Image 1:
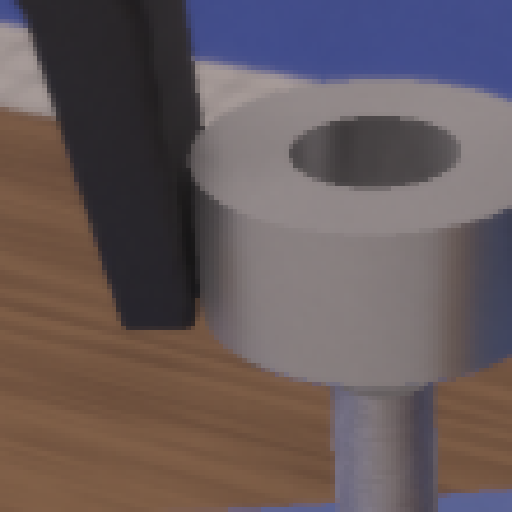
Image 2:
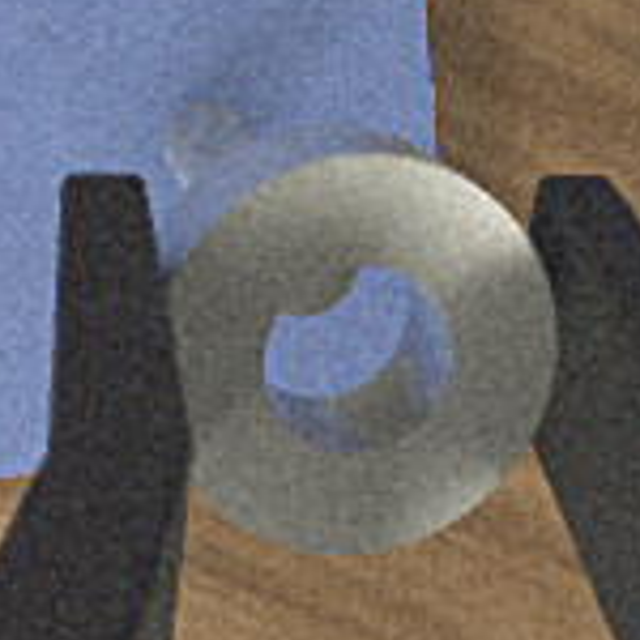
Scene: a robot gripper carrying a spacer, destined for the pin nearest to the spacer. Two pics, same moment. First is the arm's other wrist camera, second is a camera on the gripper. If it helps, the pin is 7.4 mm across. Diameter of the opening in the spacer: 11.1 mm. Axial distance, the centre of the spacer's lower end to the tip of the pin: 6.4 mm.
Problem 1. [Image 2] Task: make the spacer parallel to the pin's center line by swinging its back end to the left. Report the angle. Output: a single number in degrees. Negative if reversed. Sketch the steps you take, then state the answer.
Leading end at [322, 312]
10 mm back along its center line: [356, 357]
If it were straight, that would be at [356, 357]
The difference has a component of 0.1 px to the left
At about 16.97 px/mm, that's 0.1 / 16.97 = 0.0 mm
Its back end leans asin(0.0 / 10) = 0° that way
Answer: 0
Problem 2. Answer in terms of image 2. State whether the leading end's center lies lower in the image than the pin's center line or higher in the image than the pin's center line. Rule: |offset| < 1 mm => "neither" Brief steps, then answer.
Leading end at [322, 312], pin at [304, 262]
Gap along the axis ≈ 6.4 mm
Pushed straight on, it lands at [302, 287]
Its miss has a component of 24.5 px toward the bottom of the picture
Scale that way ≈ 14.9 px/mm
Offset = 24.5 / 14.9 = 1.6 mm
Answer: lower
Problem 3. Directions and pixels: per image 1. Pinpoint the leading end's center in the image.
[379, 300]
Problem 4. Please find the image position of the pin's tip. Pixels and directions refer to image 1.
[383, 371]
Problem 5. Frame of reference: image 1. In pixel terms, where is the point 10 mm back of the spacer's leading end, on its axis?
[375, 161]
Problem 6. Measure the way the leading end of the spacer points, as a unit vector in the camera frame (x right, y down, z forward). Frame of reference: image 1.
[0.00, 0.80, 0.60]
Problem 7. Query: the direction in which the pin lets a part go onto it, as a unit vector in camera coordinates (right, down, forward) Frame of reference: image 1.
[0.00, 0.80, 0.60]
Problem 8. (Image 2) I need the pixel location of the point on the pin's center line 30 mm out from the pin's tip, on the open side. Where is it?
[416, 400]
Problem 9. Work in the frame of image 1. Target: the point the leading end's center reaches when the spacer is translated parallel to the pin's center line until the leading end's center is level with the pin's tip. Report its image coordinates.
[382, 383]
